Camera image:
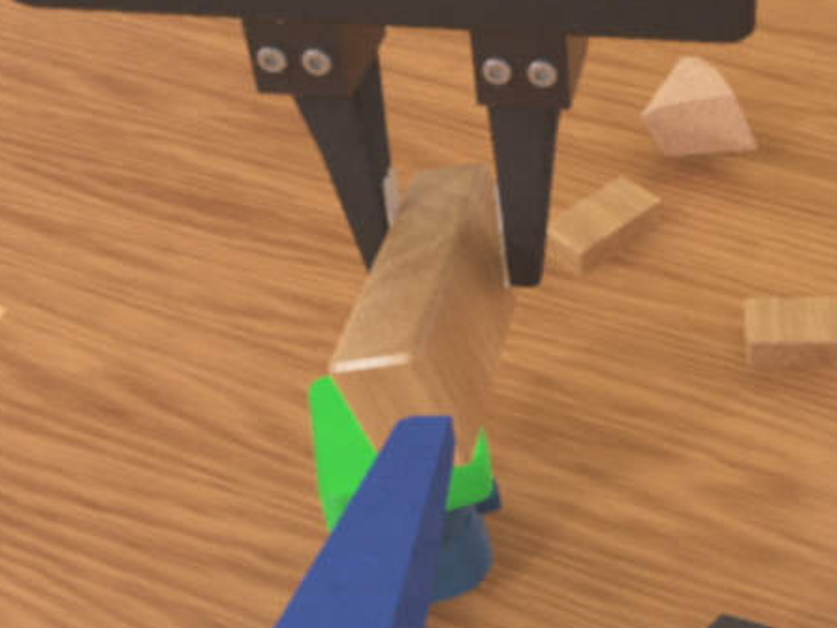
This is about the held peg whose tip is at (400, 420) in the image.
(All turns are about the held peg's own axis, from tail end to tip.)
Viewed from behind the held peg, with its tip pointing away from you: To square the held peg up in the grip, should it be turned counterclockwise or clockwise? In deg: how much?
Counterclockwise, 15°

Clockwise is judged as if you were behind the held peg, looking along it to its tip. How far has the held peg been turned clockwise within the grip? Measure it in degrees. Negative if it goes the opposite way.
15
